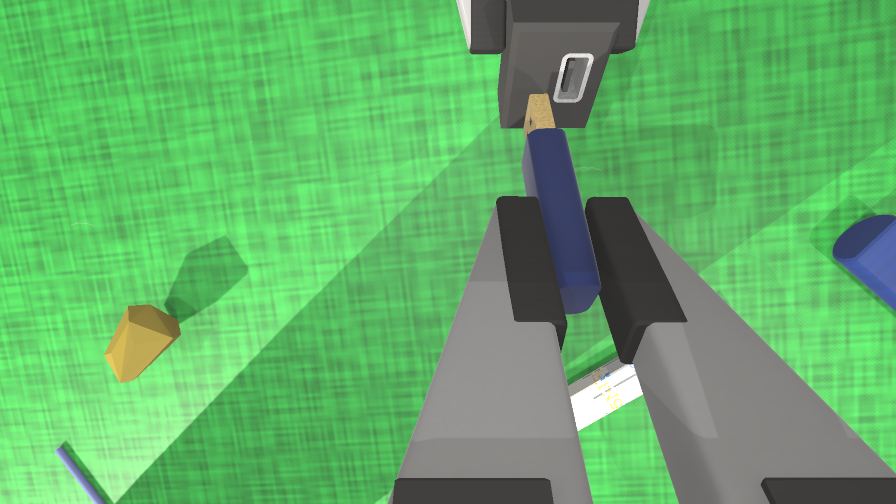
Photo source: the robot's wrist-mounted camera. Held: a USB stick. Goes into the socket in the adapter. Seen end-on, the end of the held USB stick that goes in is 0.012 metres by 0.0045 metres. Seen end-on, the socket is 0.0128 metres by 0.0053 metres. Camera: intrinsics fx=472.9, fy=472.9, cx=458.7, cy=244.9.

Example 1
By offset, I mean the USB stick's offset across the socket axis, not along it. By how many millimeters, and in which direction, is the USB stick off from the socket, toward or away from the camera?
1 mm away from the camera

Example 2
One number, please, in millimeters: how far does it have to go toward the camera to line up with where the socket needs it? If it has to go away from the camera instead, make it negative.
+1 mm

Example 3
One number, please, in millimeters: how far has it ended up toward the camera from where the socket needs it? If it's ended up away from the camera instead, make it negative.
-1 mm

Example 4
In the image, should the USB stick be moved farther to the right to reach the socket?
Yes

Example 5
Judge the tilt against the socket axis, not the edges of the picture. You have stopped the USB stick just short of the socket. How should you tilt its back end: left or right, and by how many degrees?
Left, 2°

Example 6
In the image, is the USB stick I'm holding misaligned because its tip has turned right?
No

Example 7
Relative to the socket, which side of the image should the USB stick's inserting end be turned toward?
Right
